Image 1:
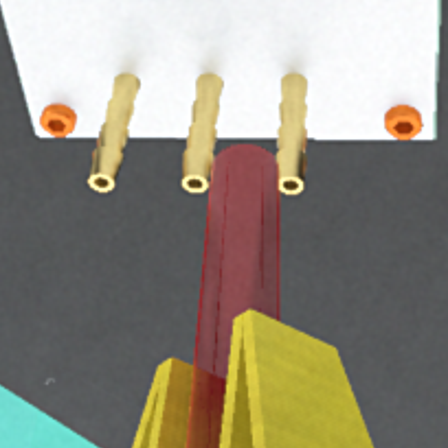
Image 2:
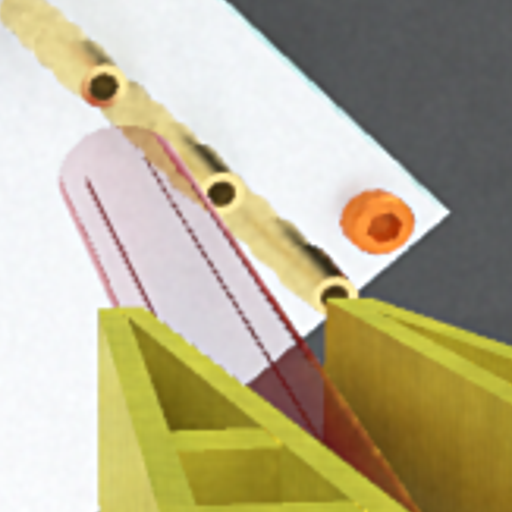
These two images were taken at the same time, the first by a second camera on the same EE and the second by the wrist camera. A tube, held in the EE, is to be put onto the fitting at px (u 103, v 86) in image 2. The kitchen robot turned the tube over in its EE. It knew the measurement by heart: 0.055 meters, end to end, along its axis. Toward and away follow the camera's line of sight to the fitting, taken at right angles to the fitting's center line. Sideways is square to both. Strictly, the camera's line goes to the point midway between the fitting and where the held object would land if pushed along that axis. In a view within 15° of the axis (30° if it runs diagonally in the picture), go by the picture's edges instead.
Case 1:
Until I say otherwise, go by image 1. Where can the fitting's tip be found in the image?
(290, 185)
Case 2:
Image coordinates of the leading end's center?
(245, 169)
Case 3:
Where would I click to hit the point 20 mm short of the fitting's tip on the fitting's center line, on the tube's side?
(285, 324)
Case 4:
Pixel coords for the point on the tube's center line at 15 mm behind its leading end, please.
(241, 259)
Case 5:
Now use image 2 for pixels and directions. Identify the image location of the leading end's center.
(119, 177)
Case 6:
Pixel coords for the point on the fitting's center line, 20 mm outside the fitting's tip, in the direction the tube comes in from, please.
(225, 201)
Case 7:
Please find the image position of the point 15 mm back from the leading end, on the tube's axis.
(178, 283)
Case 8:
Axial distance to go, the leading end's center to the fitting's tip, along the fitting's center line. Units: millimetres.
0.9 mm
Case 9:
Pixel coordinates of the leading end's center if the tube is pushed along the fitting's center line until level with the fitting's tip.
(114, 172)
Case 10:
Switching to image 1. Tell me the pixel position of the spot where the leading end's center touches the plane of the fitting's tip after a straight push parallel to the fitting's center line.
(246, 163)
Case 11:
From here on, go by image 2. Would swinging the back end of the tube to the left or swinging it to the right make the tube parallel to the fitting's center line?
right
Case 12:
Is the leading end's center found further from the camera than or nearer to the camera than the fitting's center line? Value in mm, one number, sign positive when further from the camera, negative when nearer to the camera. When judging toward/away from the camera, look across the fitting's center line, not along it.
6.3
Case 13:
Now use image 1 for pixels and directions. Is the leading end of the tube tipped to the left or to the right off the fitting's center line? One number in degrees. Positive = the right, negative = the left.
-2
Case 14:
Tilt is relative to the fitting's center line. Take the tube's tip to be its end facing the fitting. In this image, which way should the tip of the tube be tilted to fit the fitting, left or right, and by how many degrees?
Right, 2 degrees
